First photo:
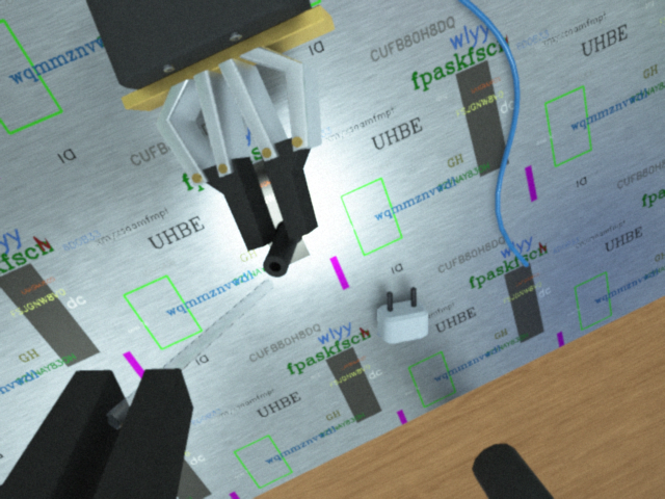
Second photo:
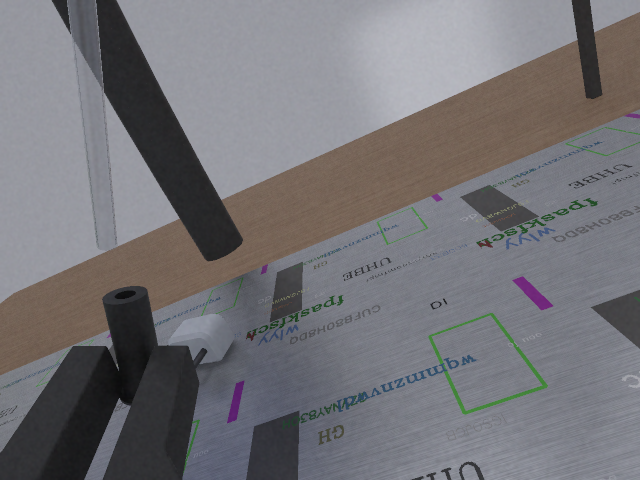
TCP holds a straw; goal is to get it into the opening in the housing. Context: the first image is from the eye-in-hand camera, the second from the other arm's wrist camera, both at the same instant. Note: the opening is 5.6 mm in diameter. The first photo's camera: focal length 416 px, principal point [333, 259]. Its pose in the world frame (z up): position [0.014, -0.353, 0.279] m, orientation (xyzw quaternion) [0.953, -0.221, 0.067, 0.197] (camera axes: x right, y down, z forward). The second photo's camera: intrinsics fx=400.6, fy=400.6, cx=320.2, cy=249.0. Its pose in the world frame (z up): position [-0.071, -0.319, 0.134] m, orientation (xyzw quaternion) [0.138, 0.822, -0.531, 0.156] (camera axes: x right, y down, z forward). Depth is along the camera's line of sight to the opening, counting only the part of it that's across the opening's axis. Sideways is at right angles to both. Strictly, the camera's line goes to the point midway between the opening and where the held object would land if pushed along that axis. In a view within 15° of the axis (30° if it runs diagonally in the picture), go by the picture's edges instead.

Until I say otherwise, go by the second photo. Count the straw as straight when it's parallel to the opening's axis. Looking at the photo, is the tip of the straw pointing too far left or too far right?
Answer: It's pointing too far left.

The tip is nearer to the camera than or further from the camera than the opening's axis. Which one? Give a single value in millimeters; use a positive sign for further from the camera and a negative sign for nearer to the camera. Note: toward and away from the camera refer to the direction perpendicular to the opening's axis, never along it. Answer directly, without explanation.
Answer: -0.3

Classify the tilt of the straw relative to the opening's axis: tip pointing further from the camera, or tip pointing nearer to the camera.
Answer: Further

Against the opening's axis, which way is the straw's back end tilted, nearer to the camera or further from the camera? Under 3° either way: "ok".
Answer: Nearer
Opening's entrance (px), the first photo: [275, 267]
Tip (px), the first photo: [268, 284]
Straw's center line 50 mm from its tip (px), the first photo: [188, 354]
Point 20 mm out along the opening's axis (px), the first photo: [264, 293]
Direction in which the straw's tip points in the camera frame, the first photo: [0.39, -0.40, 0.83]
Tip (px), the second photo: [107, 245]
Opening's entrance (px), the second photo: [125, 294]
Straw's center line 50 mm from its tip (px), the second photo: [85, 39]
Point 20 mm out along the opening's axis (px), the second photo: [110, 227]
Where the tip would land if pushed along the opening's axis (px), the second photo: [118, 296]
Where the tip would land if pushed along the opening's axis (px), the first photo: [276, 264]

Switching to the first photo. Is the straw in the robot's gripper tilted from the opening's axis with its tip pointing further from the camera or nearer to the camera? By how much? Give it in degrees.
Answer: 0°
